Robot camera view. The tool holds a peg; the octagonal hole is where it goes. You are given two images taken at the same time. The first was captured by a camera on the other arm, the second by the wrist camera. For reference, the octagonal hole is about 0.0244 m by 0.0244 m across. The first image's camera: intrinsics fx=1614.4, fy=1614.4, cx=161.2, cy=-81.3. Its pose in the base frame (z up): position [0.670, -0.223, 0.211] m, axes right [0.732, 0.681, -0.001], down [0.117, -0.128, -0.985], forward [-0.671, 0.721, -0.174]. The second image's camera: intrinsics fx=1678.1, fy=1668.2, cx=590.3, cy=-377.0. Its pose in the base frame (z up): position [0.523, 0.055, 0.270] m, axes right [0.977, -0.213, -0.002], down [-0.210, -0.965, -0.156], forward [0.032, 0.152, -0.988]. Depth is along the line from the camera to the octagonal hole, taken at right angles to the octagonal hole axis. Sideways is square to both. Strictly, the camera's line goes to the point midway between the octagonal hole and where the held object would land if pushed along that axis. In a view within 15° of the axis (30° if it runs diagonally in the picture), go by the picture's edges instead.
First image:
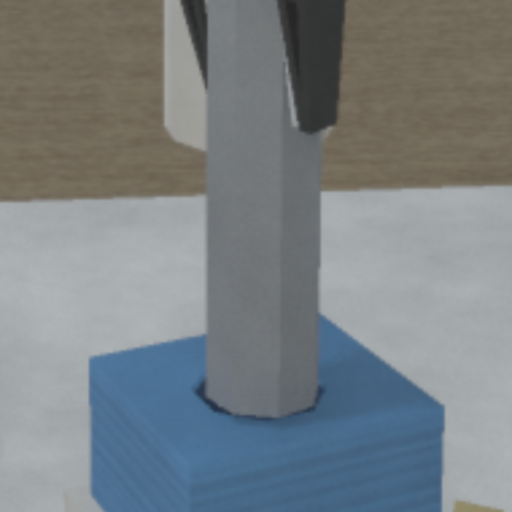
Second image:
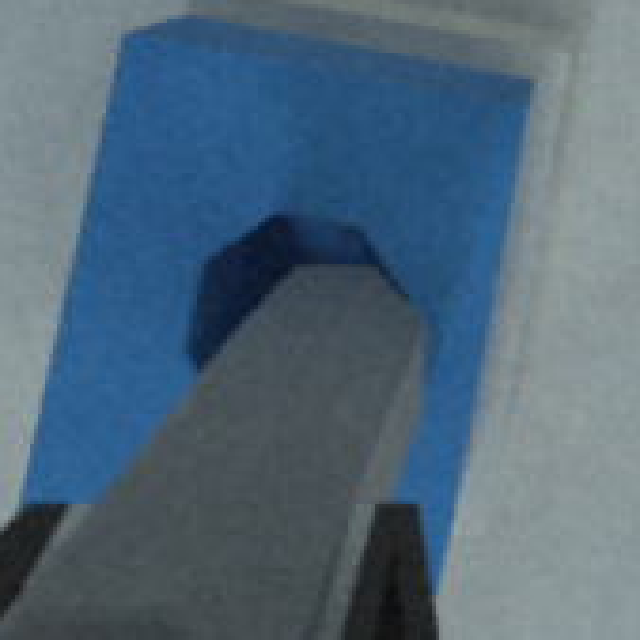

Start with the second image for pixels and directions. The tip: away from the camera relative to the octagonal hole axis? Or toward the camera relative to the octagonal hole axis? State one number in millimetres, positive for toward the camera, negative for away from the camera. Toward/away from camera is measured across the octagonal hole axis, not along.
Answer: -0.1
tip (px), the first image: [262, 393]
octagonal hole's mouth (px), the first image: [259, 388]
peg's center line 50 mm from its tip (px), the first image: [264, 150]
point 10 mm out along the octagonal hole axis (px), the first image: [260, 341]
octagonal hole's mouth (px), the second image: [294, 327]
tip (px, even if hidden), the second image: [334, 360]
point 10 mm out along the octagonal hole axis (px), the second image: [279, 350]
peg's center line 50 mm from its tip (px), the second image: [244, 520]
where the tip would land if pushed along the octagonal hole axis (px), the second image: [336, 355]
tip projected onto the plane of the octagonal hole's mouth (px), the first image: [262, 401]
